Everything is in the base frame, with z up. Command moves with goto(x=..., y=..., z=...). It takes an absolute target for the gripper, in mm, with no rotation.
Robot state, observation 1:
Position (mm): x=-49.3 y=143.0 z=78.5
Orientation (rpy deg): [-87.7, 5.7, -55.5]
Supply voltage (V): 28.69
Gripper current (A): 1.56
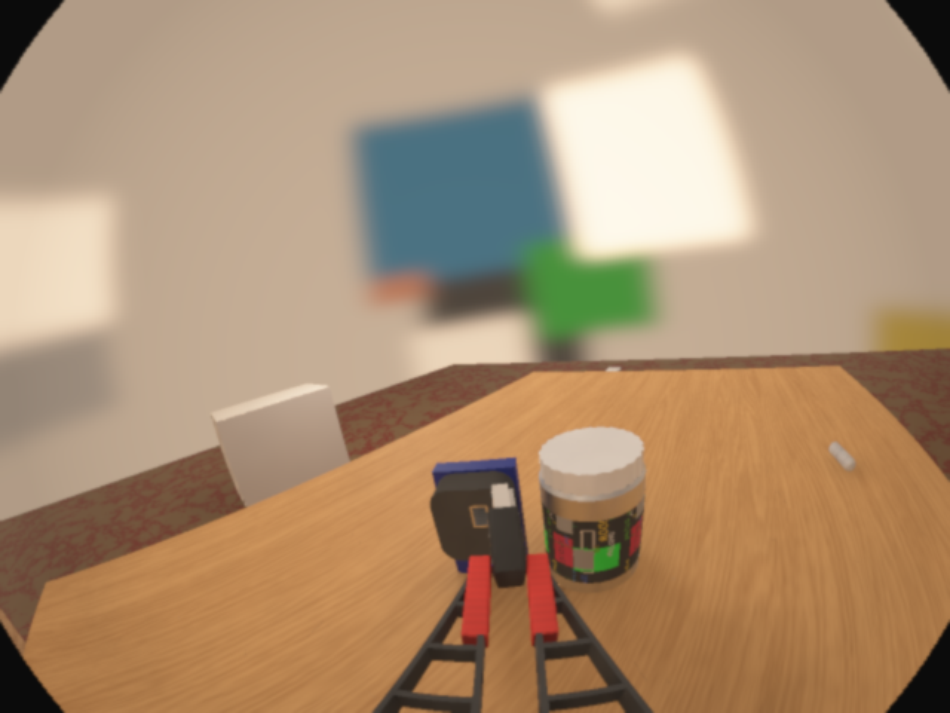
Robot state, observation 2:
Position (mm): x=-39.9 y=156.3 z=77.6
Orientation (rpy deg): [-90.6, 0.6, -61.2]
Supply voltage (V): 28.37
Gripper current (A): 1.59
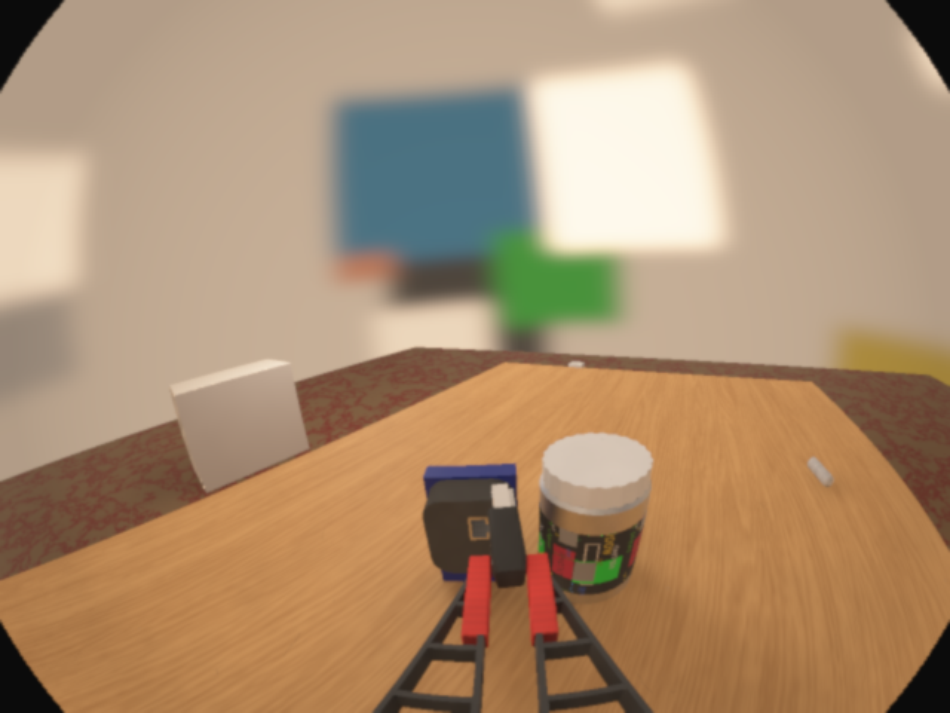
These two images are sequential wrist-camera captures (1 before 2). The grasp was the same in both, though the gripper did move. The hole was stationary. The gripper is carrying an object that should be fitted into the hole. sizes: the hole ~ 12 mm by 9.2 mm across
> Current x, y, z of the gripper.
x=-39.9 y=156.3 z=77.6
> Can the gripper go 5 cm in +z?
goto(x=-39.9, y=156.3, z=127.6)
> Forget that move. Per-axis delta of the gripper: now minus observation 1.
x=9.4 y=13.3 z=-0.9
